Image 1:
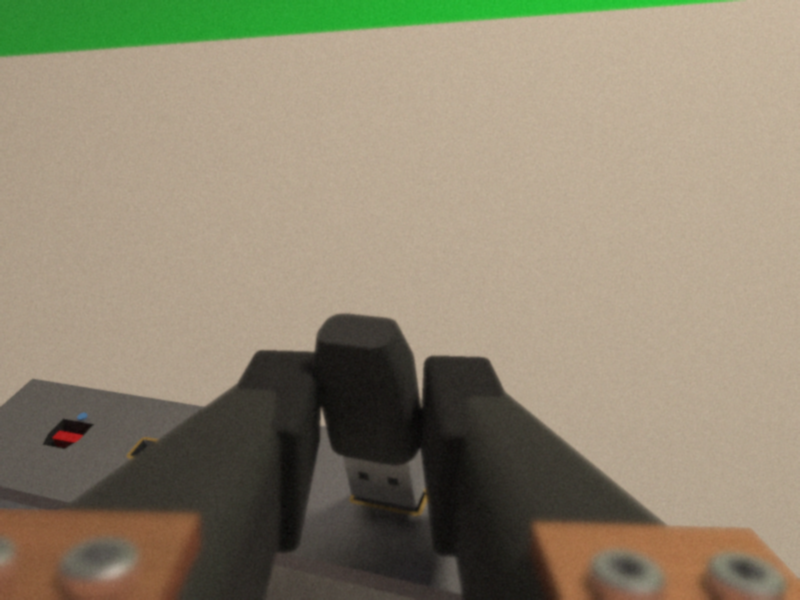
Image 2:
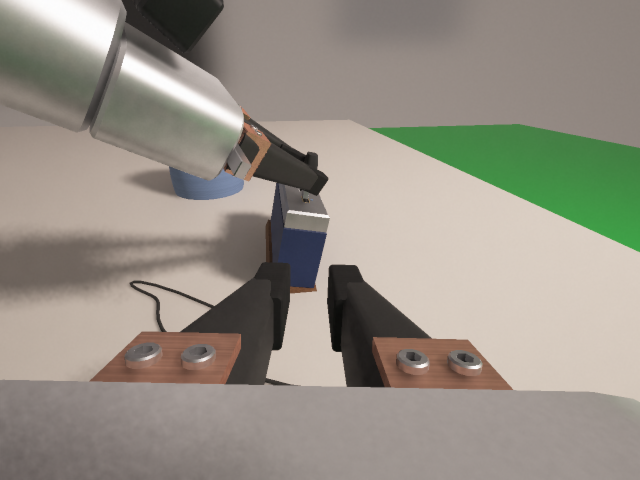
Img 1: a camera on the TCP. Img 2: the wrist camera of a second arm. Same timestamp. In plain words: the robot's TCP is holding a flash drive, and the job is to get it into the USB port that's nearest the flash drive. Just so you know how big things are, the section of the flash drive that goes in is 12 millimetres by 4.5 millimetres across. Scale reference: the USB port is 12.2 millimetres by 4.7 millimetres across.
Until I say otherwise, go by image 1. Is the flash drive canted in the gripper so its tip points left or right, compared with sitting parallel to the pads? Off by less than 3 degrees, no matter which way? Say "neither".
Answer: right
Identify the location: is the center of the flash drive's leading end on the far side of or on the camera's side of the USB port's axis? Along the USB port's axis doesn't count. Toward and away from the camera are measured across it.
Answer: camera's side
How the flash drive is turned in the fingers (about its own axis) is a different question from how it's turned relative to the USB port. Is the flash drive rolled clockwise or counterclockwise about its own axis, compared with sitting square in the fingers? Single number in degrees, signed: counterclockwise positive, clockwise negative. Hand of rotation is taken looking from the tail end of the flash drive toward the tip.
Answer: -20
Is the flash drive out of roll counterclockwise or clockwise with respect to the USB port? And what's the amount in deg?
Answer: 0 degrees
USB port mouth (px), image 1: (389, 496)
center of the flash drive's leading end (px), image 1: (387, 492)
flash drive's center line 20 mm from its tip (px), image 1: (371, 404)
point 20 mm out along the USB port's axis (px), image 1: (373, 410)
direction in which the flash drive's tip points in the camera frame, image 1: [0.12, 0.83, 0.54]
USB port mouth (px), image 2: (305, 199)
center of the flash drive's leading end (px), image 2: (304, 196)
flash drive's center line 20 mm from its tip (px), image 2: (309, 172)
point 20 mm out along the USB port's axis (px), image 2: (310, 175)
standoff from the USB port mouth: 2.7 mm
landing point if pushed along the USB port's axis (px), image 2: (303, 199)
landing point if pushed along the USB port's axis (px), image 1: (389, 502)
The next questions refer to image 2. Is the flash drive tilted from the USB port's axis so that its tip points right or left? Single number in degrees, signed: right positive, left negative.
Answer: 0
